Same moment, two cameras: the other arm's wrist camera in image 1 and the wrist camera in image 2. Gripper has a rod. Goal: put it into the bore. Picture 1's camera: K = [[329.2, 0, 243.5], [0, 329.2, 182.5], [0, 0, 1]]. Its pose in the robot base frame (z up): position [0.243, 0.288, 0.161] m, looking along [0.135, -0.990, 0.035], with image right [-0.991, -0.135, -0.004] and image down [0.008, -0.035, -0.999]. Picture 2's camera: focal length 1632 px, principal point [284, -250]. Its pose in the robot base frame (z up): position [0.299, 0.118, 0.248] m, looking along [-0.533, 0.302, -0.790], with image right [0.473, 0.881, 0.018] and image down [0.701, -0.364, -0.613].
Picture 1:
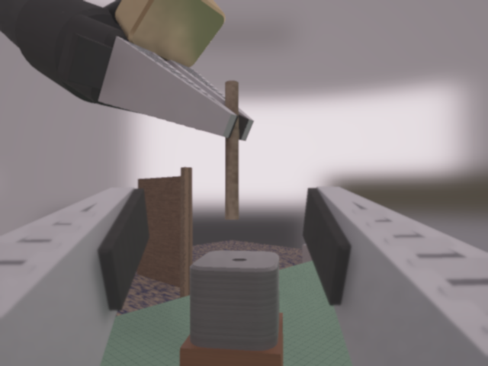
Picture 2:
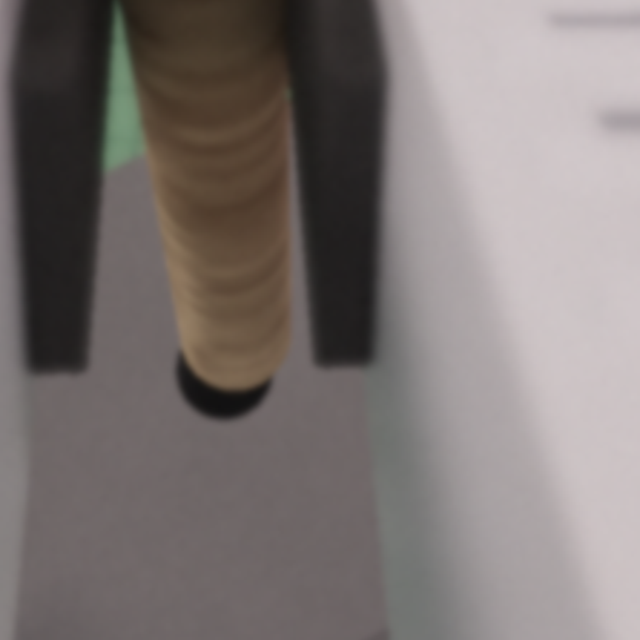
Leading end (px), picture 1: [232, 219]
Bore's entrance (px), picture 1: [239, 259]
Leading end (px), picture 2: [236, 332]
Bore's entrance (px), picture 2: [224, 369]
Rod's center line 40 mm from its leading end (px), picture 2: [206, 25]
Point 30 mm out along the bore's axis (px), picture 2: [219, 201]
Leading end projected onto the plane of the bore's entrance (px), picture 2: [237, 422]
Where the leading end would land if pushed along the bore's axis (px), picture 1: [232, 259]
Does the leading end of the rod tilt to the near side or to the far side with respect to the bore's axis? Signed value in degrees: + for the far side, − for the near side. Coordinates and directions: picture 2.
+1
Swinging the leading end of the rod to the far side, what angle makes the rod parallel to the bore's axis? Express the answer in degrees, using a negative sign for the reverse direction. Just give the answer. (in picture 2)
-1
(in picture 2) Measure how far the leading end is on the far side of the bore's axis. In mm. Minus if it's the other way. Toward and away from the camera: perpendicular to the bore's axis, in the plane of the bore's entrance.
-3.6
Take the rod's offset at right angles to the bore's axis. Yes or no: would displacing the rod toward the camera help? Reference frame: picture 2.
No
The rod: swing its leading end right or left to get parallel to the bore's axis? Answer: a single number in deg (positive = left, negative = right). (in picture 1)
0
